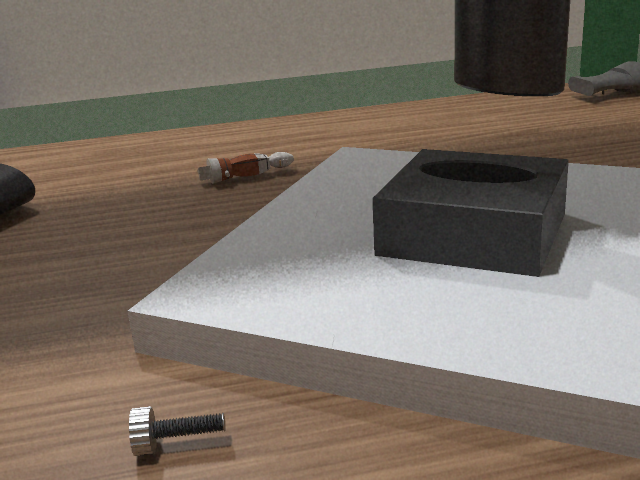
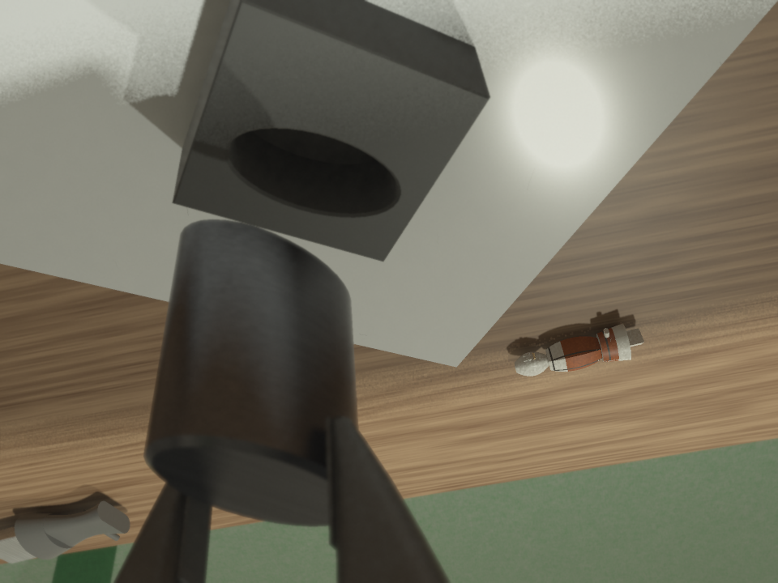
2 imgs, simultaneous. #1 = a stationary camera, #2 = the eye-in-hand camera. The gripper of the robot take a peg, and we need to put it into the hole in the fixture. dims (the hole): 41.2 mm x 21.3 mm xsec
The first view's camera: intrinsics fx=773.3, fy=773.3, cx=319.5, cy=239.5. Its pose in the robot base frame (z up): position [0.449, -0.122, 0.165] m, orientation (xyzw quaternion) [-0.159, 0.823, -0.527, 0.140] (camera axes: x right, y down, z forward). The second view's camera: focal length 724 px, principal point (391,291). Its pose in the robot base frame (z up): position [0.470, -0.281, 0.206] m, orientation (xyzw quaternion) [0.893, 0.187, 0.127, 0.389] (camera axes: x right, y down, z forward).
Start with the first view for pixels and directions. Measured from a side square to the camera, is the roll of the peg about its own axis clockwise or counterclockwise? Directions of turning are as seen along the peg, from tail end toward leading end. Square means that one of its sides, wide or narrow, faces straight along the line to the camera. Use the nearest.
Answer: Clockwise

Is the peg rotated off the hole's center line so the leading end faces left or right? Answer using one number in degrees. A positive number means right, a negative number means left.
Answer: 0.0

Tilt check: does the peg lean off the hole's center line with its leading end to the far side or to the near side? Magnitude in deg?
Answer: 0.2° to the far side

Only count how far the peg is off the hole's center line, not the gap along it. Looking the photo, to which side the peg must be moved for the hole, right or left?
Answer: Left

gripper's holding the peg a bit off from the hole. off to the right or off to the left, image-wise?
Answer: to the right

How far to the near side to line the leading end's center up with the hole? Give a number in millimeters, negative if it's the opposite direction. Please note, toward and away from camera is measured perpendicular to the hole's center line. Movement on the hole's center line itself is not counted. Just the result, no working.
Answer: 4

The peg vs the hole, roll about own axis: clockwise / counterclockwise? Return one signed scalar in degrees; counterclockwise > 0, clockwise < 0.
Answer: -19.7

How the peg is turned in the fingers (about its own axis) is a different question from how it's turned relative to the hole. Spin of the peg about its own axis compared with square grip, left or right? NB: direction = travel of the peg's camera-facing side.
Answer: Right
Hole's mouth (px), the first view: (477,170)
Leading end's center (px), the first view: (507,87)
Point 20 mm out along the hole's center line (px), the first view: (478,115)
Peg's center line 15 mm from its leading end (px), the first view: (508,42)
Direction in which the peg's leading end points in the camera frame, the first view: [0.06, 0.91, 0.41]
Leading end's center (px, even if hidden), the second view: (270,271)
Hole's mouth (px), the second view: (316,175)
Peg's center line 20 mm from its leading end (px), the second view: (267,348)
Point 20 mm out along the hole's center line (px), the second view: (317,234)
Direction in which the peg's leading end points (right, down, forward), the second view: [-0.08, -0.74, 0.67]
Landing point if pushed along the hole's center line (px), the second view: (274,182)
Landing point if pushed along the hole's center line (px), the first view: (504,167)
